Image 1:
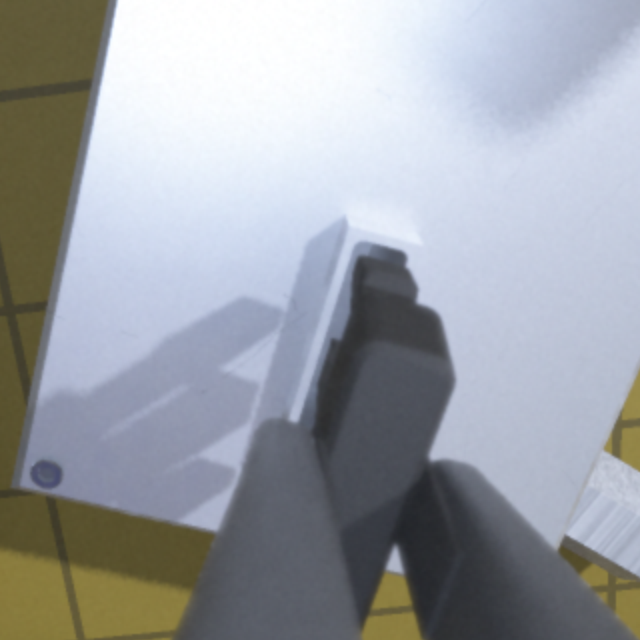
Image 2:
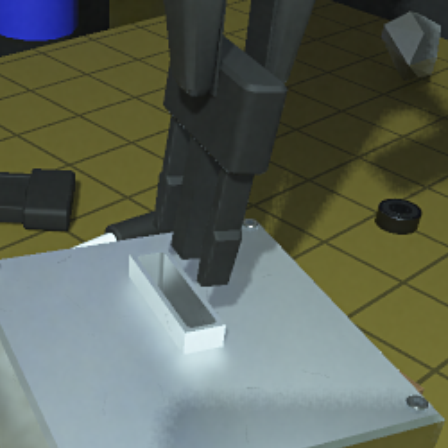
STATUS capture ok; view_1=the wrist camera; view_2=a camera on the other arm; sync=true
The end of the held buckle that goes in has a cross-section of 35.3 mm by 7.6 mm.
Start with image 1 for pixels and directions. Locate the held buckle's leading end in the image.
(350, 366)

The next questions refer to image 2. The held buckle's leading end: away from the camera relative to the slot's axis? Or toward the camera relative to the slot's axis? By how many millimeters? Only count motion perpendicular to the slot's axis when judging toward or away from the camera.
toward, 1.9 mm

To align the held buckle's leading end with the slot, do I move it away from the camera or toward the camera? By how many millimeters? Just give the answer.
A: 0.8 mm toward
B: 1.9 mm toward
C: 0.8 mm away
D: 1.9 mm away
D

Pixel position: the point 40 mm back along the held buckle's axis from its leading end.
(220, 95)

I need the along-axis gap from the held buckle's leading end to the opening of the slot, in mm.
12.2 mm

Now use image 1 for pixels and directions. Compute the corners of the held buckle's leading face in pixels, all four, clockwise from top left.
(358, 253), (411, 268), (342, 470), (293, 456)

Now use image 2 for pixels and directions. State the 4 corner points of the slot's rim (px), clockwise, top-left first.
(136, 256), (163, 251), (218, 322), (188, 328)

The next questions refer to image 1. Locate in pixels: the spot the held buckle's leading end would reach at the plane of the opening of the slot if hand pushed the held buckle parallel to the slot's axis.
(342, 337)

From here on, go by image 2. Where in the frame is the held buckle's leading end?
(189, 252)

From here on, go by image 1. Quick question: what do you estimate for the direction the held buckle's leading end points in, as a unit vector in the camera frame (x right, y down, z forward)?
[0.09, -0.44, 0.90]

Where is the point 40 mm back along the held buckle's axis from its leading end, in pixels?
(351, 485)

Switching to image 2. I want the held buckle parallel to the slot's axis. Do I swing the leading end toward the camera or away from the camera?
away

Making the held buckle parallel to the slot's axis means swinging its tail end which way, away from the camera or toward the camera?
toward

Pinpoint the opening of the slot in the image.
(175, 288)

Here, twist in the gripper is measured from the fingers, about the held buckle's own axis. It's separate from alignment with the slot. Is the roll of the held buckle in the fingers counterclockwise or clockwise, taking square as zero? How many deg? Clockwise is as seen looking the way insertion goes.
0°

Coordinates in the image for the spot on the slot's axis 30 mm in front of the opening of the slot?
(184, 183)

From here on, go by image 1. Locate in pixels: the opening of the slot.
(346, 357)

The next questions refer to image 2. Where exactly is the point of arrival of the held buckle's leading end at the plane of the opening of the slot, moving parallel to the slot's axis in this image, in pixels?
(185, 292)
